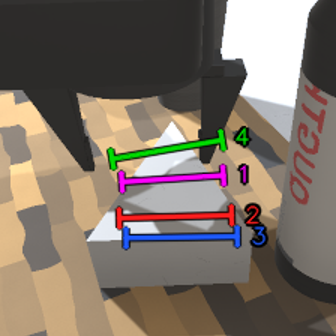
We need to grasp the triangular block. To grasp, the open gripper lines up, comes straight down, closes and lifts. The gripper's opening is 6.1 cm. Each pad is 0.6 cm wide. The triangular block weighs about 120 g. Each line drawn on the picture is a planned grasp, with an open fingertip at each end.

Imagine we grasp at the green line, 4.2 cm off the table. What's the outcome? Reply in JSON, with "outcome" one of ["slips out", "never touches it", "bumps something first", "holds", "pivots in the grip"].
{"outcome": "never touches it"}
